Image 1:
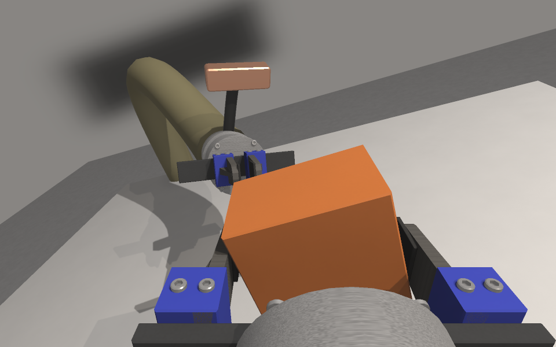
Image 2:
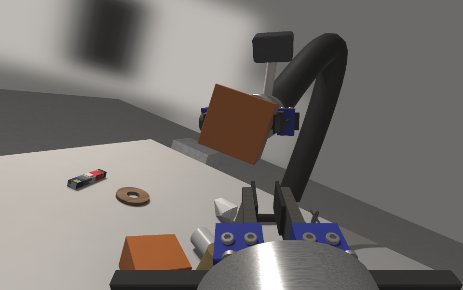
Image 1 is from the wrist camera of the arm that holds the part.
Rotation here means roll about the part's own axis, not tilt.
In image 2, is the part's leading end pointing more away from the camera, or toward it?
Toward

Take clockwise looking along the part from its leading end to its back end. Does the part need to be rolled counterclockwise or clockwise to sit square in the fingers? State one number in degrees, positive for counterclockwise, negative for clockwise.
18
